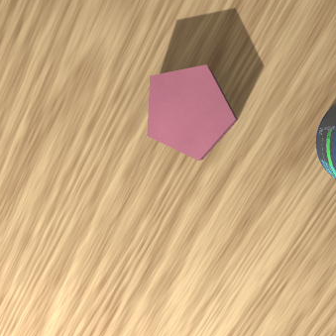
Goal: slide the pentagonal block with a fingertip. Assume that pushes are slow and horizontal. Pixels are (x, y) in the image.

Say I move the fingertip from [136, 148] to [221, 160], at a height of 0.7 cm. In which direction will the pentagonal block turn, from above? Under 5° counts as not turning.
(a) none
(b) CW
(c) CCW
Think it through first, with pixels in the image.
In the image, it goes mostly right.
The center of mass is at [190, 112].
The push's line passes below the center of mass.
Pushing right, below the center of mass, turns it counterclockwise.
Answer: c
